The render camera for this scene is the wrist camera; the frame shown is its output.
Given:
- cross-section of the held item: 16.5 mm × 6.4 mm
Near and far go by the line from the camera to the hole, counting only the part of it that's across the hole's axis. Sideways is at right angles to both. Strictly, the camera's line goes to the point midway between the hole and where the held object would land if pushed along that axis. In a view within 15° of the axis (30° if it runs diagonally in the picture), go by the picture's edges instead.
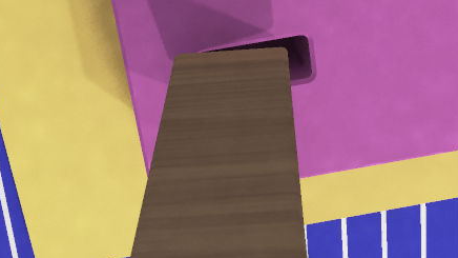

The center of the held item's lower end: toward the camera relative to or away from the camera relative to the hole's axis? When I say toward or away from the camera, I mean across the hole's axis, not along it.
toward

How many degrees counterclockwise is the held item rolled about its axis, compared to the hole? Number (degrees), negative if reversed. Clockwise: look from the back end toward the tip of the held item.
-4.0

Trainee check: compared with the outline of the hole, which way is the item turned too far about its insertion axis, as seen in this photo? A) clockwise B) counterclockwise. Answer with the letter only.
A

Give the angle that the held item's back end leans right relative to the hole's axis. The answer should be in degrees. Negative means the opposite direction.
-7.6

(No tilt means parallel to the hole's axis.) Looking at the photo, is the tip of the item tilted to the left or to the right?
To the right.

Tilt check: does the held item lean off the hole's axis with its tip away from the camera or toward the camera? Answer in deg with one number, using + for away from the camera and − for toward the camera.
-1.3

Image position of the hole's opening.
(256, 66)

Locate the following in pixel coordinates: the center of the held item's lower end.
(232, 71)

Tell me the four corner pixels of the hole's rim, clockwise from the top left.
(197, 53), (308, 34), (313, 78), (204, 97)

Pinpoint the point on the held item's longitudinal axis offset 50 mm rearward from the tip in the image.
(222, 227)

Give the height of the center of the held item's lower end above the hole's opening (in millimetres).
3.8 mm

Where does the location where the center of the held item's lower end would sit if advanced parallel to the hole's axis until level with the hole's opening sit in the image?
(229, 65)

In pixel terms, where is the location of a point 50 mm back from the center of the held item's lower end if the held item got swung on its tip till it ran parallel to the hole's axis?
(278, 194)
